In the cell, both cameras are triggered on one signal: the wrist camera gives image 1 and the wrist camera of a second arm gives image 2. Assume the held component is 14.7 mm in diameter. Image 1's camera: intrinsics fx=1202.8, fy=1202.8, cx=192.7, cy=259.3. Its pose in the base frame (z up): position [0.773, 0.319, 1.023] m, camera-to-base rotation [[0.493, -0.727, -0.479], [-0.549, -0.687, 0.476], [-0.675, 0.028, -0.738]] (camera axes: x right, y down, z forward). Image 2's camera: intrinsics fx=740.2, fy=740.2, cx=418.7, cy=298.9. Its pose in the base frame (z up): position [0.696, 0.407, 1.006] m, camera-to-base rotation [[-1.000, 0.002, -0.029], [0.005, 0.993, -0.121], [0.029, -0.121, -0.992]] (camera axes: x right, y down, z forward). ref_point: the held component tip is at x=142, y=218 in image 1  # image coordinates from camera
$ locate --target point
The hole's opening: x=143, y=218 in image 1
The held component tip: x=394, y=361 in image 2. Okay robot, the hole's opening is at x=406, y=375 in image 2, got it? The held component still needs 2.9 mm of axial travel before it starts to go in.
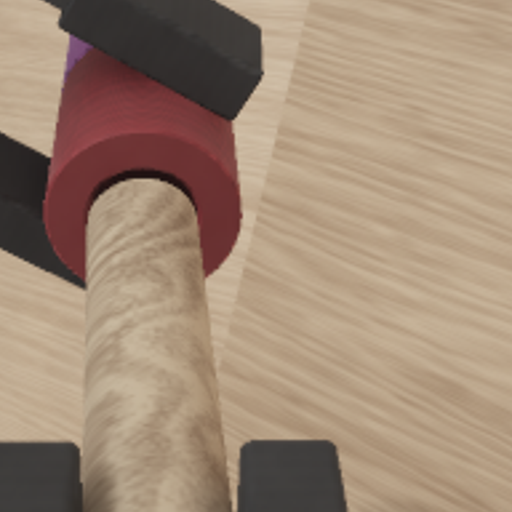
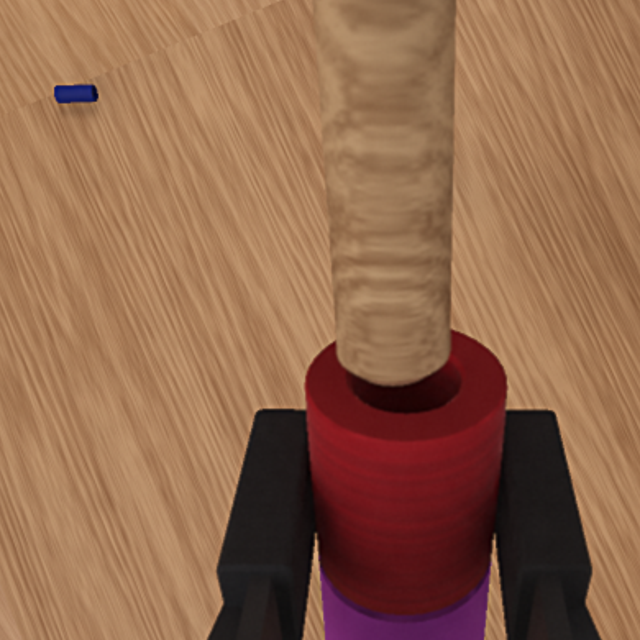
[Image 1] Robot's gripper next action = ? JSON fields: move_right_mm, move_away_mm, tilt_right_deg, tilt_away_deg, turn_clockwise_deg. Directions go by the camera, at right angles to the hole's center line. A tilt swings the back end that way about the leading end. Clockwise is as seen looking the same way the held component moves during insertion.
{"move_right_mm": 0.1, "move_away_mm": 1.9, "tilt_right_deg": -2, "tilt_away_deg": 0, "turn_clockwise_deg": 0}
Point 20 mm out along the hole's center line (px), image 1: x=141, y=304
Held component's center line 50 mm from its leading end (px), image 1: x=155, y=484
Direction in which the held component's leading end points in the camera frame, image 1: [-0.06, -0.56, 0.83]
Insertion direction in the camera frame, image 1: [-0.02, -0.56, 0.83]
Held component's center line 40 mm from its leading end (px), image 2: x=385, y=44
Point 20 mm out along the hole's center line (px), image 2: x=407, y=241
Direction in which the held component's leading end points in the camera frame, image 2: [0.01, 0.88, 0.48]
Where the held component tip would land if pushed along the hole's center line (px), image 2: x=394, y=379
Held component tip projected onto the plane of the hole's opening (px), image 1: x=142, y=206
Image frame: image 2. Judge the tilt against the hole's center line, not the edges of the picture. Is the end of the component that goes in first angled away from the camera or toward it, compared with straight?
toward
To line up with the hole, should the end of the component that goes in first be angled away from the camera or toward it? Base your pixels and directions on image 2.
away
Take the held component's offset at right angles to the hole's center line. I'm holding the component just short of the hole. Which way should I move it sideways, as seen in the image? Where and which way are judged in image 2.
Right.
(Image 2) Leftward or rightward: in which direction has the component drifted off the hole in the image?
Leftward
